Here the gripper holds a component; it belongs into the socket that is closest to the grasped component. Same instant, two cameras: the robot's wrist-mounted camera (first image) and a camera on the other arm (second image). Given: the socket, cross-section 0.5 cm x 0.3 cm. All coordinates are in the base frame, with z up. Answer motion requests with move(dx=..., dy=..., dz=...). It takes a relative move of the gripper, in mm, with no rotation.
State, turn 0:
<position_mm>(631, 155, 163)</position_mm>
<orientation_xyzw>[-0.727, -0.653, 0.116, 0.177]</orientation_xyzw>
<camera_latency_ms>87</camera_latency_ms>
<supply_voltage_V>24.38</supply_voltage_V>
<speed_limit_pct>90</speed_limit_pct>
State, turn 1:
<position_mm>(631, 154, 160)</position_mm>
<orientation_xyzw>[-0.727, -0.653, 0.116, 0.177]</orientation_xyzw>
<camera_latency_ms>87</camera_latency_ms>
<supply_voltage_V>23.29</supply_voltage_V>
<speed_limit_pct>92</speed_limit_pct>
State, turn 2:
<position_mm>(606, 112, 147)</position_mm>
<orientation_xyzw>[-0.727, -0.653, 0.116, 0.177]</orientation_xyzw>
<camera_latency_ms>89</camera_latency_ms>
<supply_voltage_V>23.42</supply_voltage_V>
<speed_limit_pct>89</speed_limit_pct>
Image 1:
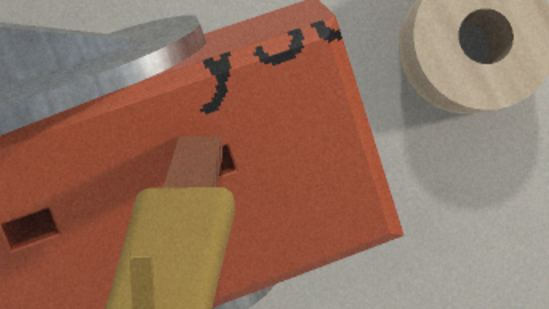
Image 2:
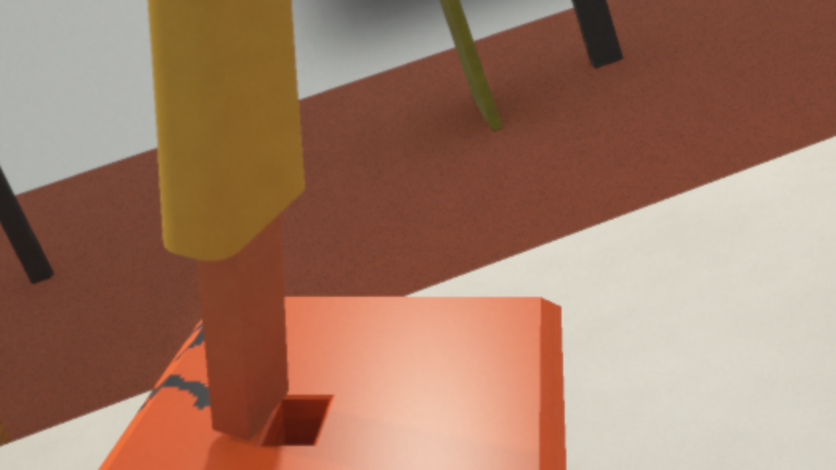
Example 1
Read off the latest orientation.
[-0.727, -0.653, 0.116, 0.177]
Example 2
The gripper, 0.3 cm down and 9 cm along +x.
move(dx=90, dy=0, dz=-3)
